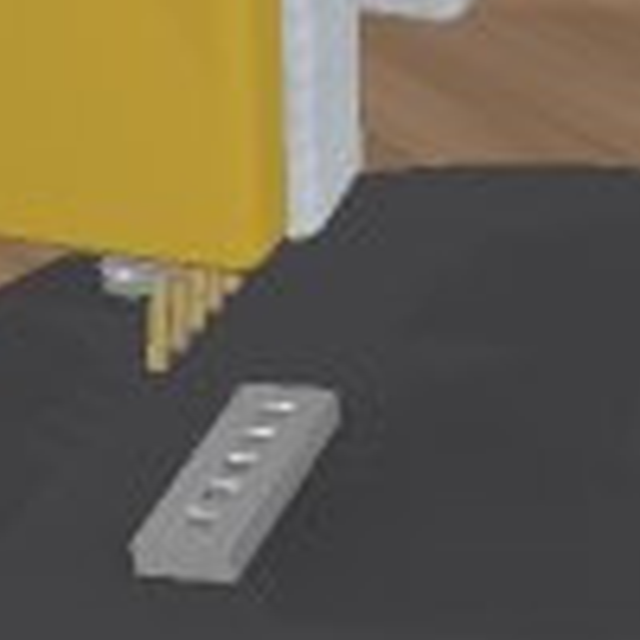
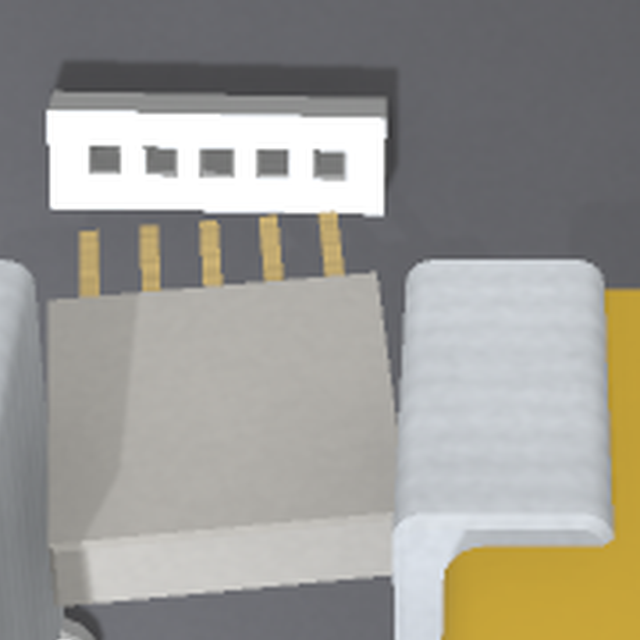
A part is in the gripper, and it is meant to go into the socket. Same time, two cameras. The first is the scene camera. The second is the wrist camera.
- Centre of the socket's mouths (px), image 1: [236, 464]
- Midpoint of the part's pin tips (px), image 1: [195, 326]
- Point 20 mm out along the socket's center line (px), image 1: [195, 191]
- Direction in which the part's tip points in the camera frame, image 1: [-0.13, 0.85, 0.51]
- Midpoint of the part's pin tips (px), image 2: [208, 227]
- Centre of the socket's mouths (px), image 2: [216, 163]
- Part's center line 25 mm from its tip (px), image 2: [231, 555]
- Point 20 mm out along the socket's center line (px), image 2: [184, 350]
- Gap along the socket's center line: 0.010 m
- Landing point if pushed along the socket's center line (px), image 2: [224, 139]
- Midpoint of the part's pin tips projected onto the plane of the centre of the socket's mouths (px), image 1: [216, 458]
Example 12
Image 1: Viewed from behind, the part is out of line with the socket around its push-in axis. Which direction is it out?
Counterclockwise
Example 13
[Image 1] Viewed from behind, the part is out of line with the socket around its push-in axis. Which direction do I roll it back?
Clockwise
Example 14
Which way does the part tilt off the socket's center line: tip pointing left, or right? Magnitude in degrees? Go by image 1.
Left, 12°
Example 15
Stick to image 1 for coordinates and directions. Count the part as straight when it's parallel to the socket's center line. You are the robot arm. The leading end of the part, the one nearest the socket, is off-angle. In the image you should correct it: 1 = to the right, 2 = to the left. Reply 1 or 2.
1
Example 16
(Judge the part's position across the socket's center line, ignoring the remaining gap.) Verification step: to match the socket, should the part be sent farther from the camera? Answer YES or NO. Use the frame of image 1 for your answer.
NO
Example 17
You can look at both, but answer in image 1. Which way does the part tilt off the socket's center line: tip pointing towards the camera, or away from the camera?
Towards
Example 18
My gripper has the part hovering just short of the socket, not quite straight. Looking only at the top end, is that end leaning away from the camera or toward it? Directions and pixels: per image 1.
Away from the camera.
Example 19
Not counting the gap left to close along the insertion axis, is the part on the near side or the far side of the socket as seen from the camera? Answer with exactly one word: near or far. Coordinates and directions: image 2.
near
